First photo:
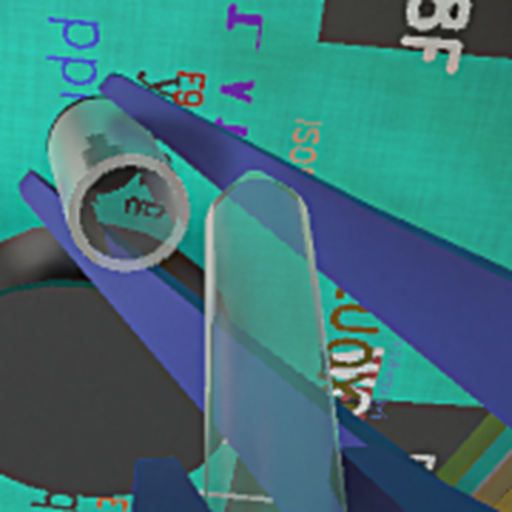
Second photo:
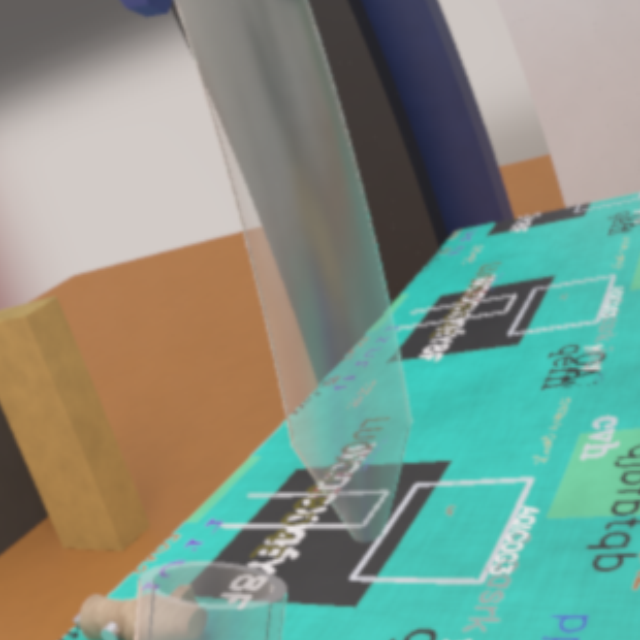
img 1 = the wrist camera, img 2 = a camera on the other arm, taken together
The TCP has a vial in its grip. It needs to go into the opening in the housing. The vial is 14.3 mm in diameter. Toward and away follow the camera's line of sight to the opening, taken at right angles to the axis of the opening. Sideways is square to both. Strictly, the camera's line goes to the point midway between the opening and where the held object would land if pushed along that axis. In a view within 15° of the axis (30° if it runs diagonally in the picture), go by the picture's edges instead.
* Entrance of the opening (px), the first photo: (128, 213)
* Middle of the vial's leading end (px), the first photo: (253, 181)
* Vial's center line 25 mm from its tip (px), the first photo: (261, 271)
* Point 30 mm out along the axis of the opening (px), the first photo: (158, 278)
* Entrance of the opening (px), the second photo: (213, 583)
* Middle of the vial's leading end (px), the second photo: (368, 535)
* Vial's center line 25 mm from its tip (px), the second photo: (331, 328)
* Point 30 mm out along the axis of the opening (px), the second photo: (227, 339)
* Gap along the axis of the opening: 8.0 mm
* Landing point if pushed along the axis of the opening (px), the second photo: (361, 600)
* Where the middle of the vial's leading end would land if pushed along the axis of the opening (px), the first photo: (242, 167)

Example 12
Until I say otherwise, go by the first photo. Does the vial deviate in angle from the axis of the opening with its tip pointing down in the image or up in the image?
Up

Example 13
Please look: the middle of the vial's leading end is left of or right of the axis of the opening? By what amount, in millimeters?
17.3 mm right

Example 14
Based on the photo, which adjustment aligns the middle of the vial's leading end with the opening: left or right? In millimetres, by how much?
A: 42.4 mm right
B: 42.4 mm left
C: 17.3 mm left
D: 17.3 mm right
C

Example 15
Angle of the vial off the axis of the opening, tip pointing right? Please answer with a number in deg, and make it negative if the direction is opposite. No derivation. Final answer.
10

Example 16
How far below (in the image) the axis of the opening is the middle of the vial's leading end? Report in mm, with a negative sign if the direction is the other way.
-7.0

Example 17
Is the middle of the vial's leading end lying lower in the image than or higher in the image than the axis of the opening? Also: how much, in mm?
7.0 mm higher
